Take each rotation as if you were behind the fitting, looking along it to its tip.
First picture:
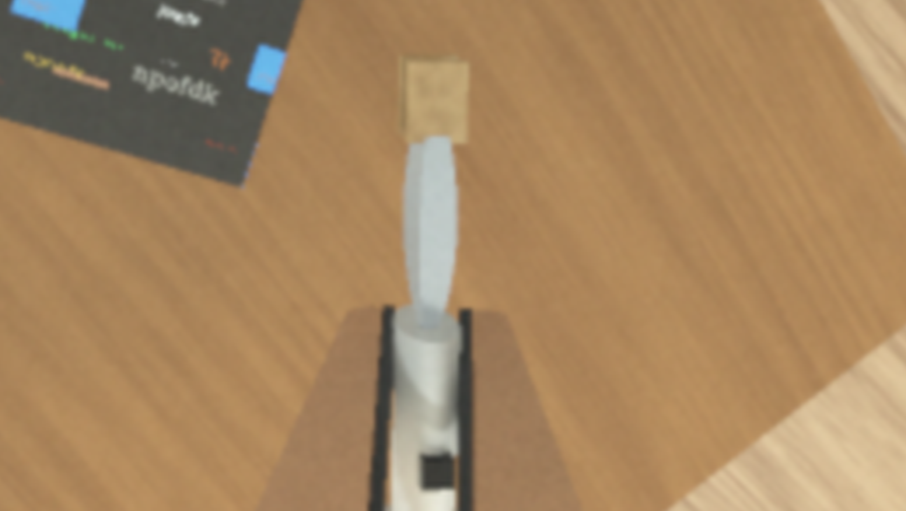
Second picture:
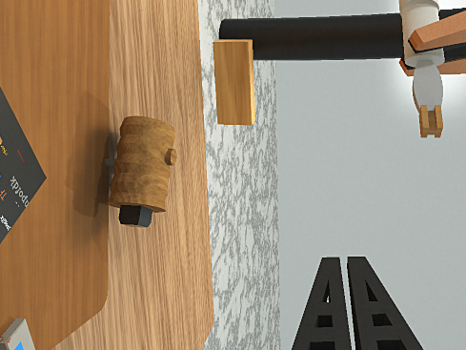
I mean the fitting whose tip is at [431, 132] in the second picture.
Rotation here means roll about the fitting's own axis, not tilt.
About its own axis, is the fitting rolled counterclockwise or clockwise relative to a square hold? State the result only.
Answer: Clockwise
